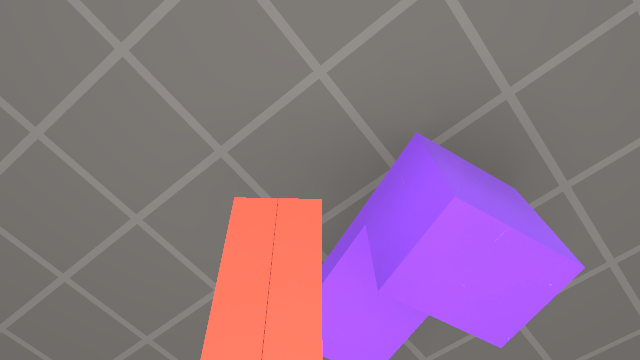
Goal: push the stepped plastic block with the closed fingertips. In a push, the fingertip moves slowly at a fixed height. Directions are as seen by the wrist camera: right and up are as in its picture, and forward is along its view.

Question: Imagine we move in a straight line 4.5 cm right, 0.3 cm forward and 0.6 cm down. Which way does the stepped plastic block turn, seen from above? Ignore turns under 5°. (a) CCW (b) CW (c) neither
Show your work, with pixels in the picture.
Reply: The push goes from (279, 215) to (423, 233).
In the picture, it goes mostly right.
The center of mass is at (424, 256). Projected to the push's height, it's at (430, 272).
The push's line passes above the center of mass.
Pushing right, above the center of mass, turns it clockwise.
Answer: b
